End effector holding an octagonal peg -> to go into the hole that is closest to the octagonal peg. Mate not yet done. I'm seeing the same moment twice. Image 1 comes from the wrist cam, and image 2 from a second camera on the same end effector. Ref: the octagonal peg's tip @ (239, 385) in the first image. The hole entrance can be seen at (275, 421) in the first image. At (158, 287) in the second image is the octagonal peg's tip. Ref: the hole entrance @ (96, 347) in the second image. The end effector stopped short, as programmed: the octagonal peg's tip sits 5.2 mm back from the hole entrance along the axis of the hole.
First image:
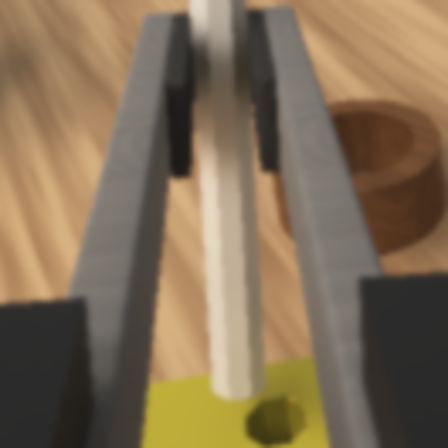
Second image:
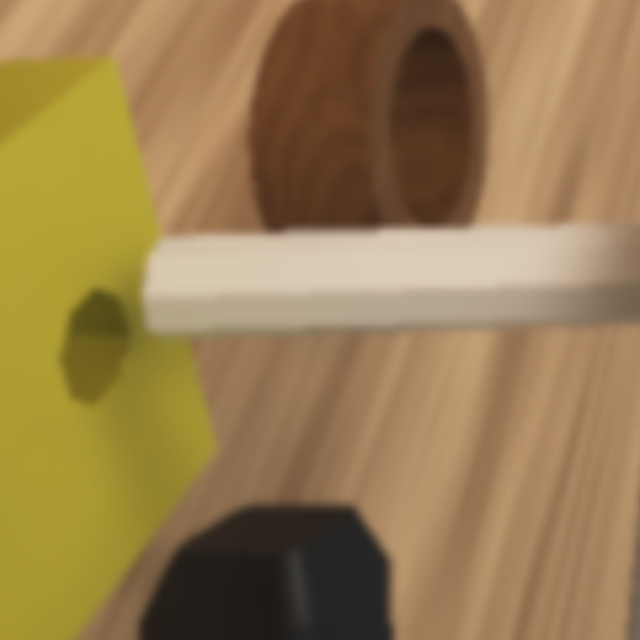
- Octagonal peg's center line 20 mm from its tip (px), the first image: (231, 241)
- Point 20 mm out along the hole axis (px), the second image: (340, 345)
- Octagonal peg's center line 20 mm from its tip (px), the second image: (425, 280)
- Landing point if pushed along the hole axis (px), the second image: (96, 288)
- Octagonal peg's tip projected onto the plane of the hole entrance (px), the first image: (245, 416)

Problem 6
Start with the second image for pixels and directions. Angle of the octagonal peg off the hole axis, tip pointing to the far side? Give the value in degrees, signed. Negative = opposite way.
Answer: -12.3

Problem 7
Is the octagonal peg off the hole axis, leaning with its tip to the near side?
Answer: Yes

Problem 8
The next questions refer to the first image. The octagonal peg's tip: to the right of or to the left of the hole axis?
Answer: Left
